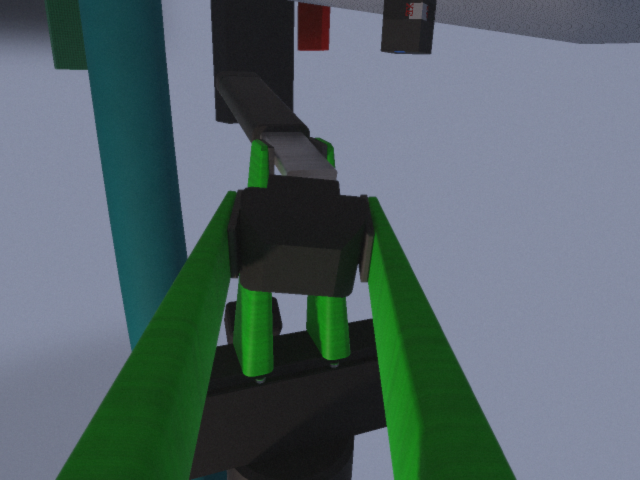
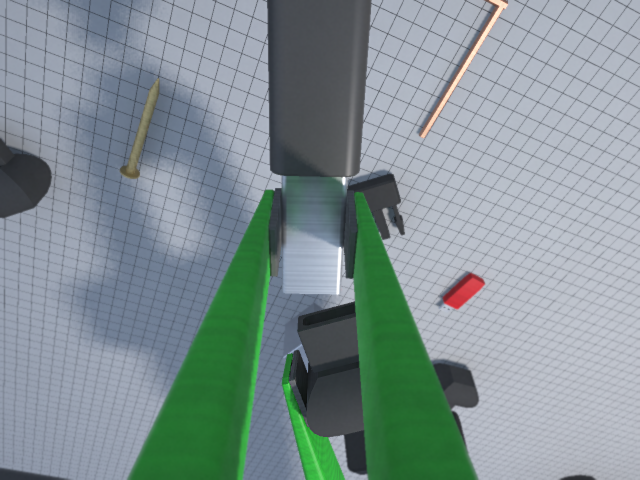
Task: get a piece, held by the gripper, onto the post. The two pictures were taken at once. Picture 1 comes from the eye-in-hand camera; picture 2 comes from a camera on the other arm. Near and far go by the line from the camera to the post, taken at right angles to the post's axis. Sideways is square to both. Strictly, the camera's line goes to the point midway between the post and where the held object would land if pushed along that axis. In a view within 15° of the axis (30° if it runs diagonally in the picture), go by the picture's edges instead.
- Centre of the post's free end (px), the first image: (312, 176)
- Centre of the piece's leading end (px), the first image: (302, 189)
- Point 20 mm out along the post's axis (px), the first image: (333, 203)
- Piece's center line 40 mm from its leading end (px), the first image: (300, 267)
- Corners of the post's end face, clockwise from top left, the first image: (287, 170), (337, 168), (336, 182), (286, 185)
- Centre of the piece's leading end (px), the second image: (330, 314)
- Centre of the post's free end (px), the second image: (311, 289)
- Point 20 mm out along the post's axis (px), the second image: (310, 341)
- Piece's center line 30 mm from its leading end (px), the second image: (355, 387)
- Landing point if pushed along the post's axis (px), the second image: (331, 289)
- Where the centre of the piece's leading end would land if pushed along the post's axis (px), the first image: (294, 178)
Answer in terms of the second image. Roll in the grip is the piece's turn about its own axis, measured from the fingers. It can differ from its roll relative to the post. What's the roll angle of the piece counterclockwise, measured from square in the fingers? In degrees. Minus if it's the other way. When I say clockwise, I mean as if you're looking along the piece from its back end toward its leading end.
-3.4
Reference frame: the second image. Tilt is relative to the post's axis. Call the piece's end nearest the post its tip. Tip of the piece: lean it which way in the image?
Right
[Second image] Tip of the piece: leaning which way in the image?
Left
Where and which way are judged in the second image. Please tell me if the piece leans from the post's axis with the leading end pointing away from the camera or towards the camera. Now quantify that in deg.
Away, 3.4 deg
